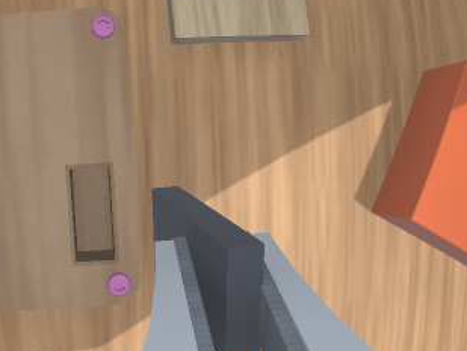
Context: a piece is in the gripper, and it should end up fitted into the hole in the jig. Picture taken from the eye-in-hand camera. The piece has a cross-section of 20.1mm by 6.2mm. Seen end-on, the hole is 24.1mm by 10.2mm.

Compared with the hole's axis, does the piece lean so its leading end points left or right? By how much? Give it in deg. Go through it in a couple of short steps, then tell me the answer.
Leading end at [166, 229]
30 mm back along its center line: [211, 273]
If it were straight, that would be at [188, 249]
The difference has a component of 24.0 px right
At about 5.44 px/mm, that's 24.0 / 5.44 = 4.4 mm
Its rear end leans asin(4.4 / 30) = 8° that way, so its leading end points left
So: left, 8°

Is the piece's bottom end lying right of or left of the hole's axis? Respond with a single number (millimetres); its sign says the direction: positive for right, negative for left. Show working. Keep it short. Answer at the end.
Leading end at [166, 229], hole at [92, 215]
Gap along the axis ≈ 12.7 mm
Pushed straight in, it lands at [159, 223]
Its miss has a component of 67.2 px right
Scale that way ≈ 3.92 px/mm
Offset = 67.2 / 3.92 = 17.1 mm
So: +17.1

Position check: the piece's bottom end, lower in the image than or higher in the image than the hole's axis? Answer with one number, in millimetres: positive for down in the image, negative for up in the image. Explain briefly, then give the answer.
Leading end at [166, 229], hole at [92, 215]
Gap along the axis ≈ 12.7 mm
Pushed straight in, it lands at [159, 223]
Its miss has a component of 8.6 px down in the image
Scale that way ≈ 3.91 px/mm
Offset = 8.6 / 3.91 = 2.2 mm
So: +2.2

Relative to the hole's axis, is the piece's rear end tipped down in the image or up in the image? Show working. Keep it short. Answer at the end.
Leading end at [166, 229]
30 mm back along its center line: [211, 273]
If it were straight, that would be at [188, 249]
The difference has a component of 25.2 px down in the image
At about 5.47 px/mm, that's 25.2 / 5.47 = 4.6 mm
Its rear end leans asin(4.6 / 30) = 9° that way, so its leading end points up in the image
So: down
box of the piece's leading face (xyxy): [151, 185, 179, 271]
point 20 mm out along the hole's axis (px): [92, 223]
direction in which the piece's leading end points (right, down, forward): [-0.20, -0.24, 0.95]
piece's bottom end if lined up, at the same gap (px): [92, 220]
